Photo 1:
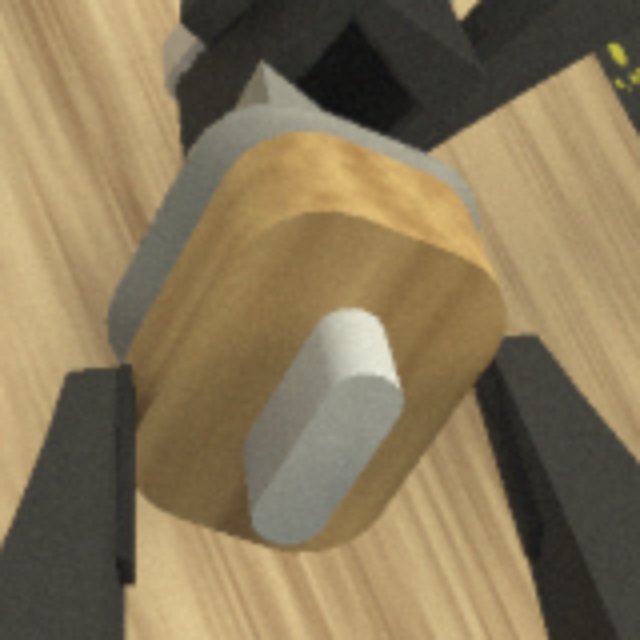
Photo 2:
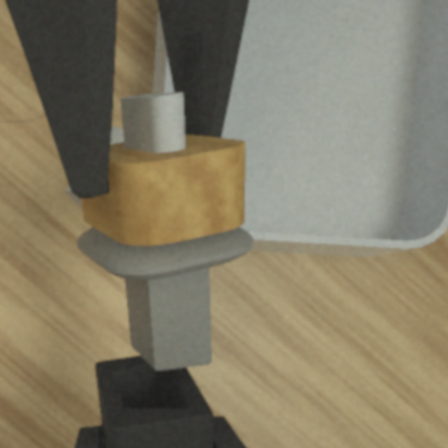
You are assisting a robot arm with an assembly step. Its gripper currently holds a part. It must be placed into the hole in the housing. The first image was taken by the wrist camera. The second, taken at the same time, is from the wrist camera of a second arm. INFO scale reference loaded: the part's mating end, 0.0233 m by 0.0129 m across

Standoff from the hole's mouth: 4.6 mm
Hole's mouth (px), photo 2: (147,384)
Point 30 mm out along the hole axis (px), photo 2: (138,267)
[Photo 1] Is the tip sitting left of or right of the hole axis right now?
Left
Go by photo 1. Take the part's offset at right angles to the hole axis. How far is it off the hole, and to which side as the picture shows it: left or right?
9.1 mm to the left
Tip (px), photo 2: (166,353)
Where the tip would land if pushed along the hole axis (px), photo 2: (167,369)
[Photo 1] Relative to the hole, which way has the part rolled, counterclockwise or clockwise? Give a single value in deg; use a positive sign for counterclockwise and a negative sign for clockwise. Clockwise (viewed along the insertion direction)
12
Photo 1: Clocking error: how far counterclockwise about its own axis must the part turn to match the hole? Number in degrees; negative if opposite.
-12
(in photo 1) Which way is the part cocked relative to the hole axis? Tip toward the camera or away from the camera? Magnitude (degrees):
0°
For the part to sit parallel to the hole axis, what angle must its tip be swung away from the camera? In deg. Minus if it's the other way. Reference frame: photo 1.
0
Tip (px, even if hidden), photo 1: (264,153)
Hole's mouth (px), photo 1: (331,124)
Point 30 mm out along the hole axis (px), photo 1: (367,249)
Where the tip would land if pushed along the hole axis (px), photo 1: (260,135)
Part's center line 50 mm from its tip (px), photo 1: (312,398)
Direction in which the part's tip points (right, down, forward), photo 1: [0.00, -0.51, 0.86]
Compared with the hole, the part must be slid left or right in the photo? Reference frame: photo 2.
Left
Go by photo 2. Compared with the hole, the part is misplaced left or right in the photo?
Right
